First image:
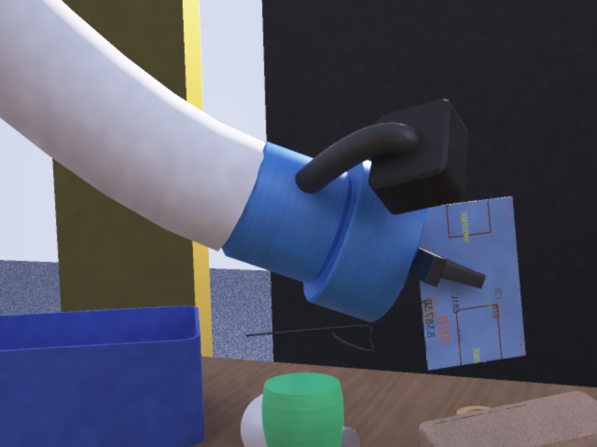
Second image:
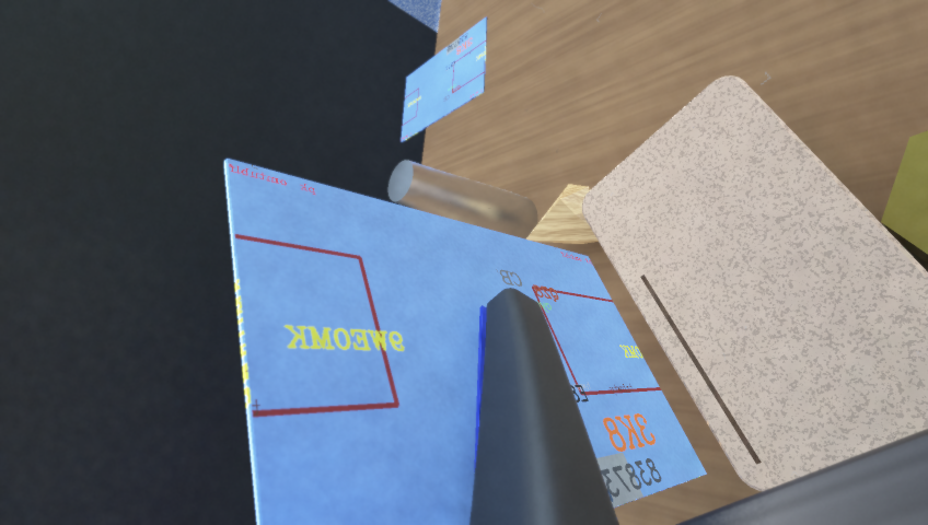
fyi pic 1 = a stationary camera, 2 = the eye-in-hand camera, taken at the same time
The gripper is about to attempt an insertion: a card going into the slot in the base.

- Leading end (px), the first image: x=477, y=362
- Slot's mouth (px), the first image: x=479, y=414
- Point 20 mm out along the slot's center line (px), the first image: x=474, y=378
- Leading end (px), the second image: x=639, y=352
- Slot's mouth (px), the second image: x=694, y=360
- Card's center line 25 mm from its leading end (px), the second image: x=574, y=350
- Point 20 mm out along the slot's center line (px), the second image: x=661, y=362
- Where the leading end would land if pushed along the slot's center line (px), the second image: x=689, y=351
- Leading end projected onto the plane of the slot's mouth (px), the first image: x=483, y=413

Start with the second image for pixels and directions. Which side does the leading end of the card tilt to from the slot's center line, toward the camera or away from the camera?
Toward

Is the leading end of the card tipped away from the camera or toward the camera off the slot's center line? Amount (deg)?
1.6° toward

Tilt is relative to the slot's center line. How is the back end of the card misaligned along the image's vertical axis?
Tilted up

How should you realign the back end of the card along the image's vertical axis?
Tilt it down

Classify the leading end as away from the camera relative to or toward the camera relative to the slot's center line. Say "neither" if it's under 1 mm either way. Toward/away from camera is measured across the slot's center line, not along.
Away

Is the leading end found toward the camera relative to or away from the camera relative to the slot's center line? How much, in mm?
1.2 mm away

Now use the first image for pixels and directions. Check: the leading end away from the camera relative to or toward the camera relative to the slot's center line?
Away

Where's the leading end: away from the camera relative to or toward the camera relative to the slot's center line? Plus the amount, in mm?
0.8 mm away
